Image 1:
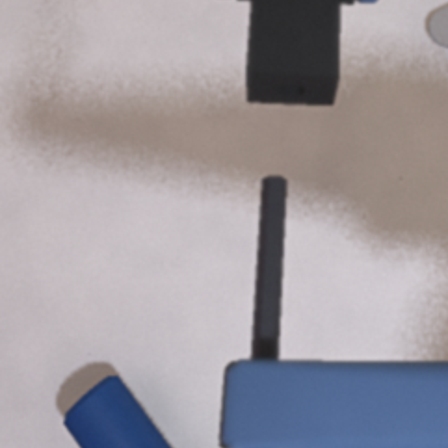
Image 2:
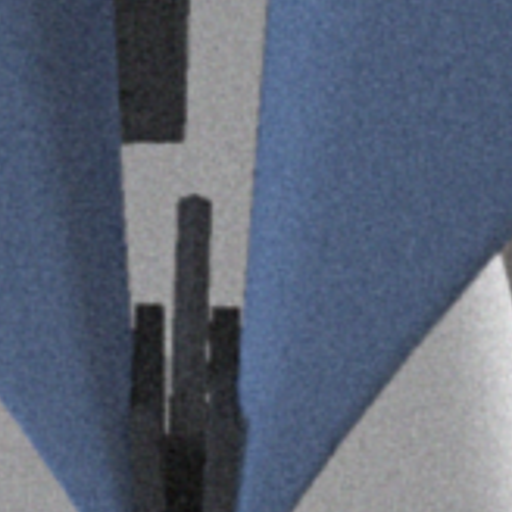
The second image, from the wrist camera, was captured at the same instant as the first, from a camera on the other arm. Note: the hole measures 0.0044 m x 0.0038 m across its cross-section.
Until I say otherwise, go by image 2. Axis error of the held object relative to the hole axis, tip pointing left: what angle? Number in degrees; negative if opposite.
0

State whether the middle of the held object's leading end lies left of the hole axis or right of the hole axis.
Right

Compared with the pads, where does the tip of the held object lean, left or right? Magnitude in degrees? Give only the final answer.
0°

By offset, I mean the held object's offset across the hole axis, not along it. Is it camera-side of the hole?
No.

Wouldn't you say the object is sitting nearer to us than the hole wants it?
No
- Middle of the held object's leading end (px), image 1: (274, 178)
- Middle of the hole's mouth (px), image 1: (291, 90)
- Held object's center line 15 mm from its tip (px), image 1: (268, 286)
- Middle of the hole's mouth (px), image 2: (116, 100)
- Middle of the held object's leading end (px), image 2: (194, 203)
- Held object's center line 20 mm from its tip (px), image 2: (188, 391)
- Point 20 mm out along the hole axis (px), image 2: (107, 277)
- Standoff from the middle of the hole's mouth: 11 mm
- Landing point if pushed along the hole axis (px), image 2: (197, 111)
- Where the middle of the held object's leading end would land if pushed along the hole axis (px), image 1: (278, 107)

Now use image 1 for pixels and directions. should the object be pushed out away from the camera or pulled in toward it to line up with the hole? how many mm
pulled in toward the camera, 8 mm

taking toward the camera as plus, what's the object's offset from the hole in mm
-8 mm

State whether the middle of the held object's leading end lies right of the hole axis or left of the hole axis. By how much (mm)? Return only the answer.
2 mm left

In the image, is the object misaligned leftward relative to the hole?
Yes

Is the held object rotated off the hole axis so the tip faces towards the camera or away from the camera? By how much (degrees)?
1° away
